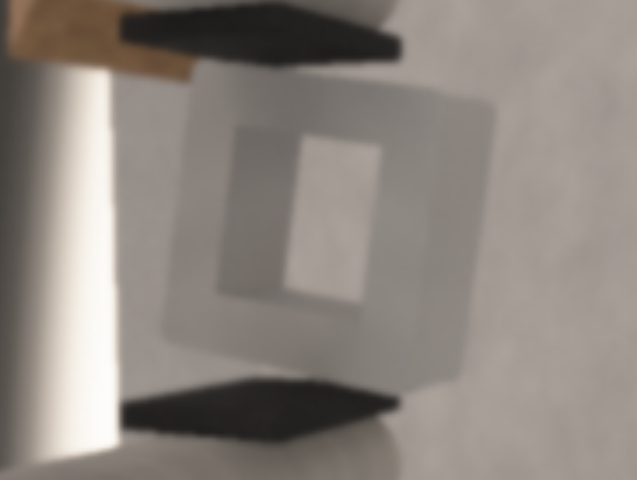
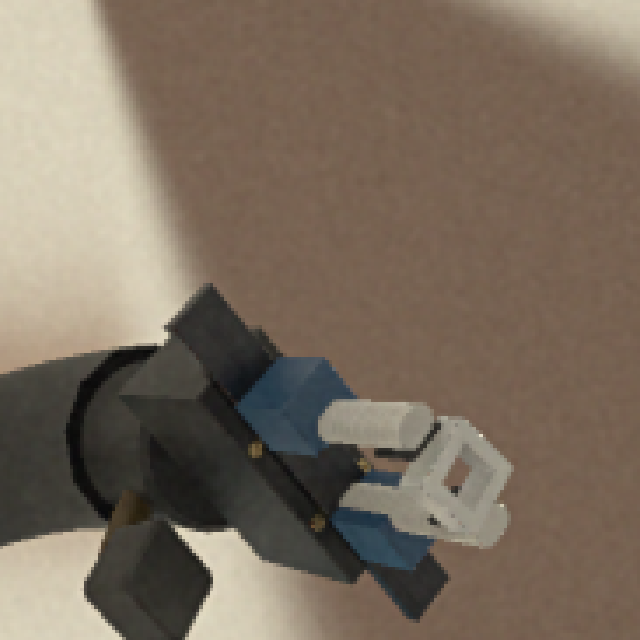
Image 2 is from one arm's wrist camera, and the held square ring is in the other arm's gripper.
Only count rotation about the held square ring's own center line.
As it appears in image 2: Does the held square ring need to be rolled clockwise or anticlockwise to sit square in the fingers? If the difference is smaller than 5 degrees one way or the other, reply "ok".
clockwise
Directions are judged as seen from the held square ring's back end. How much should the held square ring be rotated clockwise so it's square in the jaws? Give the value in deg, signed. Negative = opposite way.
-8
